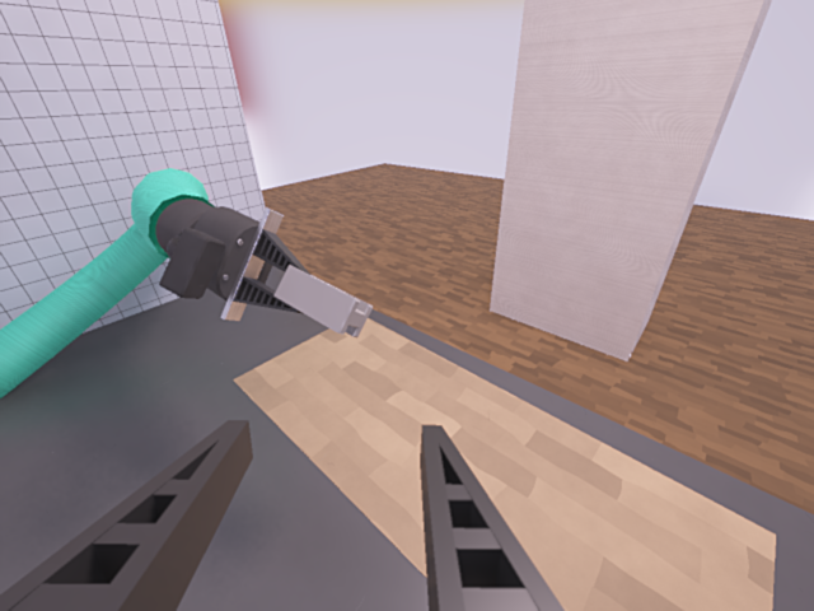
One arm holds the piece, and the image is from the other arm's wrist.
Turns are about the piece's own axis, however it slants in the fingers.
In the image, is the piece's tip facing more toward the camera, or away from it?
Toward
